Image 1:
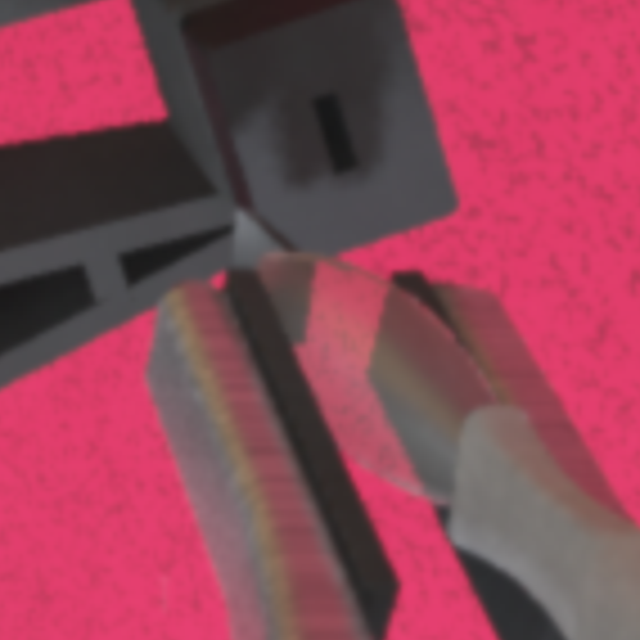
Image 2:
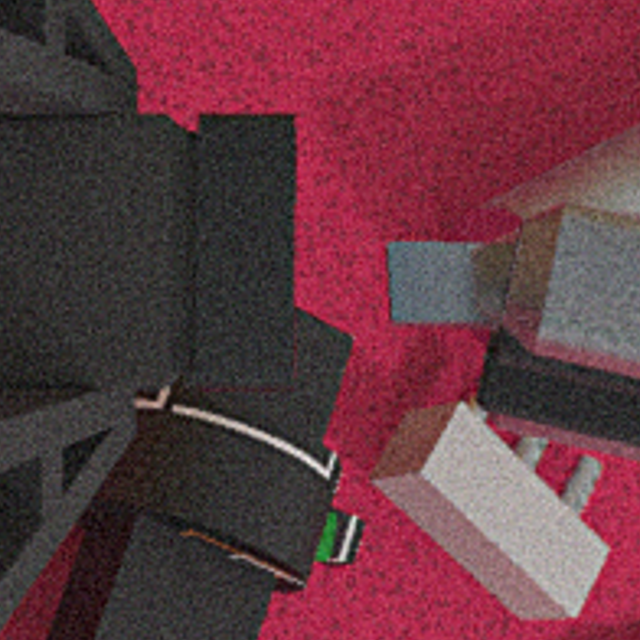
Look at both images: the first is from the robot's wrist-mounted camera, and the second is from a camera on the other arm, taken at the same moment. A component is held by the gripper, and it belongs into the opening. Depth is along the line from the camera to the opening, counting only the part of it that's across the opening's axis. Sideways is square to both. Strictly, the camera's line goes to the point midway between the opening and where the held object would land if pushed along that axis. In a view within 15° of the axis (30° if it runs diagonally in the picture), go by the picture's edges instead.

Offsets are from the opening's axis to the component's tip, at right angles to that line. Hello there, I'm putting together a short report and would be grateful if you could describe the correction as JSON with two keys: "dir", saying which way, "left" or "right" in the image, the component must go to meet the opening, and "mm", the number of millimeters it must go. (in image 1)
{"dir": "right", "mm": 9.6}
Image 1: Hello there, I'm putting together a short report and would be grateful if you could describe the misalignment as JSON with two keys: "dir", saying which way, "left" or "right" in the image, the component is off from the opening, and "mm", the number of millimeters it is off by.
{"dir": "left", "mm": 9.6}
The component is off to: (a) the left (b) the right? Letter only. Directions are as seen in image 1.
a
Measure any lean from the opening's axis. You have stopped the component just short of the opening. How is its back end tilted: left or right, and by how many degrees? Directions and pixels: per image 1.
Right, 6.9°
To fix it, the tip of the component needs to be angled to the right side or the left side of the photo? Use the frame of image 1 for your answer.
It needs to be angled to the right side.
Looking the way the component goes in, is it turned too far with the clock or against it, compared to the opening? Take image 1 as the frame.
With it
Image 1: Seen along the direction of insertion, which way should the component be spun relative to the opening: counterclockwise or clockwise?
It should be spun counterclockwise.
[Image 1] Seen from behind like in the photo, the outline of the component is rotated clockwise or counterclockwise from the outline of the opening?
clockwise
